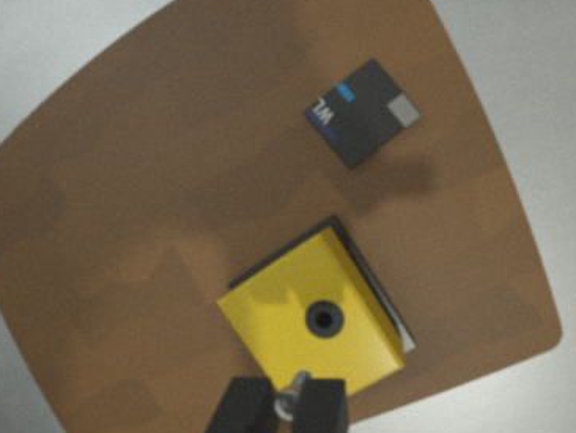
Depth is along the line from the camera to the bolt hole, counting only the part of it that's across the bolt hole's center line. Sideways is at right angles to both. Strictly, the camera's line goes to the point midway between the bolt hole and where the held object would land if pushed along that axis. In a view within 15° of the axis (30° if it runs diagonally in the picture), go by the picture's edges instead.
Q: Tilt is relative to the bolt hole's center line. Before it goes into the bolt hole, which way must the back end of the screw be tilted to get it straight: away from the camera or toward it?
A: The back end must be tilted 3° away from the camera.
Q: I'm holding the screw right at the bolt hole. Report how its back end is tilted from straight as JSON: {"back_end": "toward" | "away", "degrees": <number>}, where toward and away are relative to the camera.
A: {"back_end": "toward", "degrees": 3}
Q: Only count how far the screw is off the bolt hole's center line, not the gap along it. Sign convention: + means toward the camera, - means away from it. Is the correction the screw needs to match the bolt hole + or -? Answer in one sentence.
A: The correction is +.
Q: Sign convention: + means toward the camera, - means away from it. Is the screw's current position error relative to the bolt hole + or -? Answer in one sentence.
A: The error is -.
